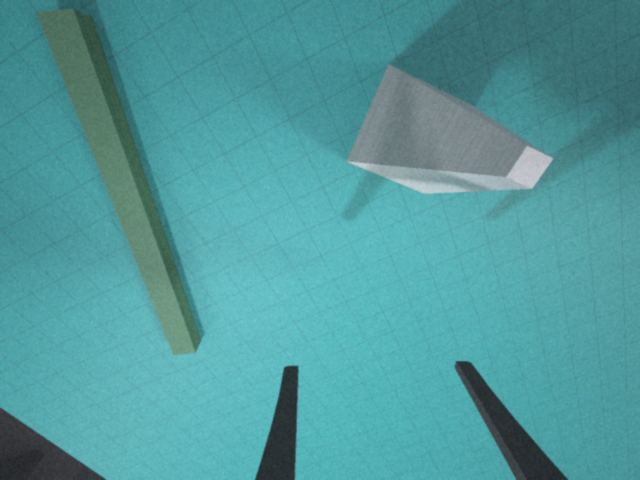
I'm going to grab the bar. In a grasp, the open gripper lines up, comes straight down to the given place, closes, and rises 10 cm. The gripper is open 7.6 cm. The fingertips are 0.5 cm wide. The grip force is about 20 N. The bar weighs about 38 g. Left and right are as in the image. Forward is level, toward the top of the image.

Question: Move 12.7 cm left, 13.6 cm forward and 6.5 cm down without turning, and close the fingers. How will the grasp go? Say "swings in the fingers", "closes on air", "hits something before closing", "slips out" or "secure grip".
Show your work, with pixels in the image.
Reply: Open fingertips: (24, 54) and (188, 56)
Their height above the table: 0.9 cm
Way in: clear.
The fingers overlap it by 0.4 cm from their tips.
Width at the pads: 1.6 cm
Once gripped, the pads press on it head-on.
Weight: about 38 g
Center of mass: (141, 221), 8.6 cm horizontally from the middle of where it's gripped
The pads can hold that.
Answer: secure grip

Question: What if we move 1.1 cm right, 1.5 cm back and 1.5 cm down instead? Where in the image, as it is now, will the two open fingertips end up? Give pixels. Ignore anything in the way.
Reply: (321, 365) and (457, 362)

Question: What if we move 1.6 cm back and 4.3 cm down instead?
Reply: (301, 331) and (419, 328)
